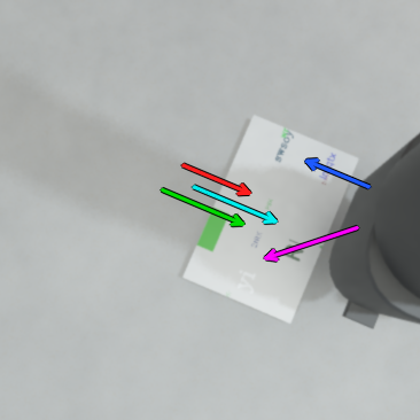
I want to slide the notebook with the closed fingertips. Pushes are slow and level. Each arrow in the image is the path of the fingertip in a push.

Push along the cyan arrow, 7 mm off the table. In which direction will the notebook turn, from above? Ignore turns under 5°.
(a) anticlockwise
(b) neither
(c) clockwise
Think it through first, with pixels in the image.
The push goes from [194, 187] to [275, 221].
In the image, it goes mostly right.
The center of mass is at [271, 218].
The push's line passes through the center of mass.
Pushing right, through the center of mass, slides it with almost no turn.
Answer: b
